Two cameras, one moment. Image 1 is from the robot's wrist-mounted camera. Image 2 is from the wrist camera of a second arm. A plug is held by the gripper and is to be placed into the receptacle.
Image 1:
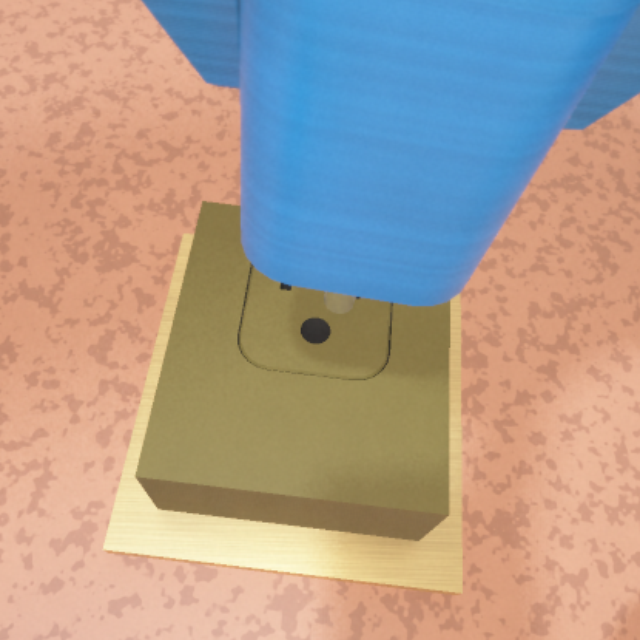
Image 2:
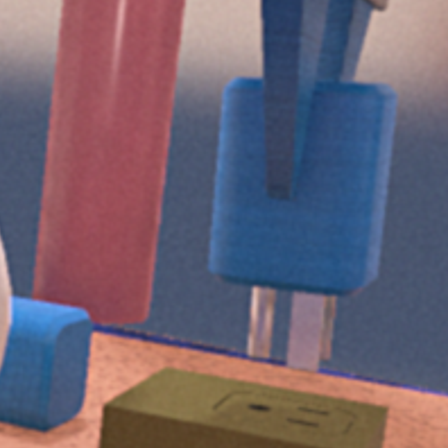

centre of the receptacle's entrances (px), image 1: (319, 302)
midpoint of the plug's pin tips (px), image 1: (342, 270)
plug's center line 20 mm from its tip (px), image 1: (364, 190)
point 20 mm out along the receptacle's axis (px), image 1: (328, 233)
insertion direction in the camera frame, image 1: [-0.06, 0.46, 0.88]
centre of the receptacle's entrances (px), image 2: (285, 412)
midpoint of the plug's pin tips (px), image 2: (284, 360)
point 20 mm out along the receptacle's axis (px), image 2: (296, 325)
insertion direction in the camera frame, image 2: [-0.09, 0.98, 0.17]
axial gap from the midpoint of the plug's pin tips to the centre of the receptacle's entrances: 12 mm
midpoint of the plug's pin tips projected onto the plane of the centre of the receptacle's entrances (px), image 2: (277, 414)
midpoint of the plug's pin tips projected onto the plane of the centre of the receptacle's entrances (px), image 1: (335, 309)
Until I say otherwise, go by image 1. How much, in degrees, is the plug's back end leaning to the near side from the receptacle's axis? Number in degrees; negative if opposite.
+1
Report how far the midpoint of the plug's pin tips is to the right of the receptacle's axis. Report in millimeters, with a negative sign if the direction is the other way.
+3
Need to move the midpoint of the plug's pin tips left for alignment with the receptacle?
yes
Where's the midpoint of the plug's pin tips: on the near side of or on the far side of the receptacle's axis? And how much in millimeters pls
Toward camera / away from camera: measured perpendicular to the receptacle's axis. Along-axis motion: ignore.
near side, 1 mm
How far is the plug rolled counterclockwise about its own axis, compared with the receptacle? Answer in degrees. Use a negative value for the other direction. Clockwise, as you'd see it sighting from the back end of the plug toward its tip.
-1
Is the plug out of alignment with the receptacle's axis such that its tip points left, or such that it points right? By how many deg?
left, 2 degrees
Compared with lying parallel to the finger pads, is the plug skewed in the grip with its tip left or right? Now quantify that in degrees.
left, 2 degrees
